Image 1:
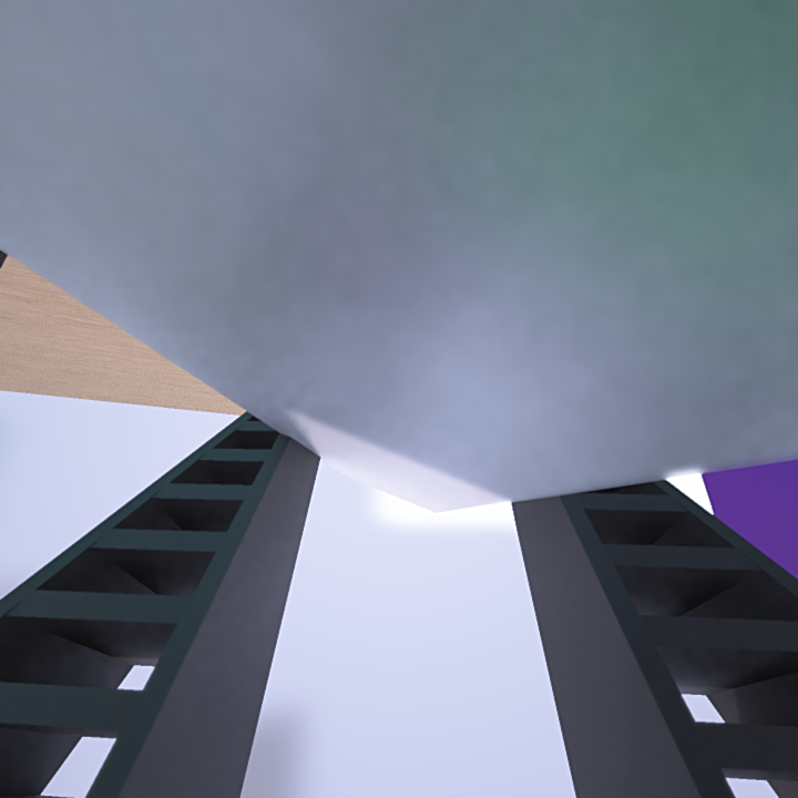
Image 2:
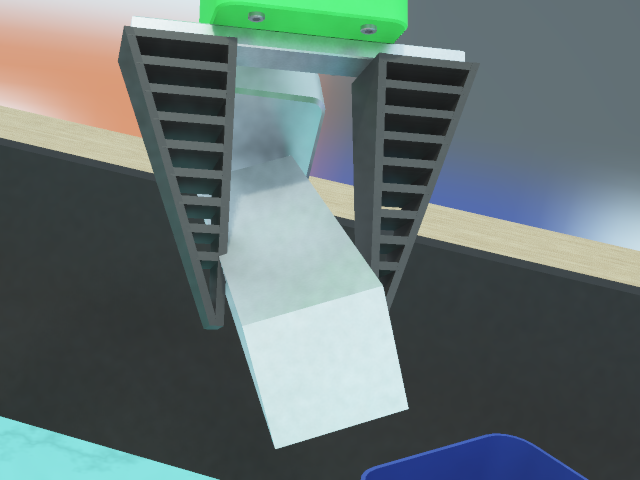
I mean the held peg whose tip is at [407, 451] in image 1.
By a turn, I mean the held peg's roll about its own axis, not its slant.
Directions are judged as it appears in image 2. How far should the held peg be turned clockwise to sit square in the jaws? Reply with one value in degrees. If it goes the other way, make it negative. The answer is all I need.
20
